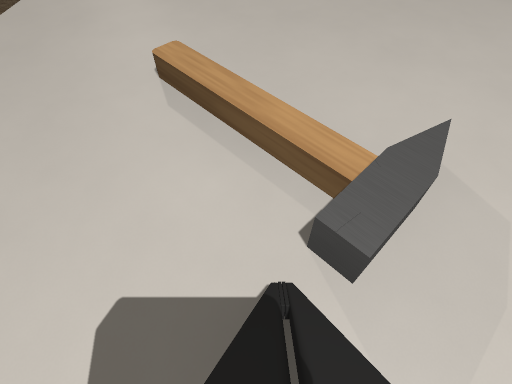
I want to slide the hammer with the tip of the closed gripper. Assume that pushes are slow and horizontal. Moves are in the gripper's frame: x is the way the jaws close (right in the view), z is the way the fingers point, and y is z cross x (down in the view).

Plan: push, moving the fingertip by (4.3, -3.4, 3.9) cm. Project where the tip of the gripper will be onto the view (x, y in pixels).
(363, 189)

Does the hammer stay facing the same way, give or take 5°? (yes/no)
yes

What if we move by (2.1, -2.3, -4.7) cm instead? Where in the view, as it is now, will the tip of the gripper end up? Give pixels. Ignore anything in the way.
(386, 298)

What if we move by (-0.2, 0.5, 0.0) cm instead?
(275, 299)
